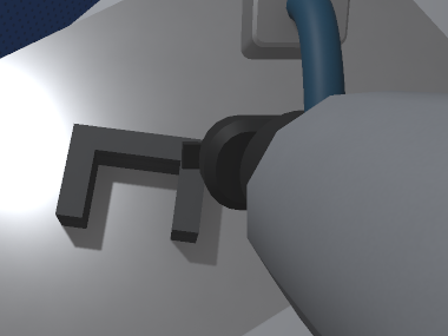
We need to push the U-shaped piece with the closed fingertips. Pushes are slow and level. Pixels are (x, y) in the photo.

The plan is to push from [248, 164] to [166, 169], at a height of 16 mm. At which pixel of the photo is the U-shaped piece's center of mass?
[136, 173]

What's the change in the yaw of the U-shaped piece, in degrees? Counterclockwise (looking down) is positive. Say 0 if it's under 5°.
0
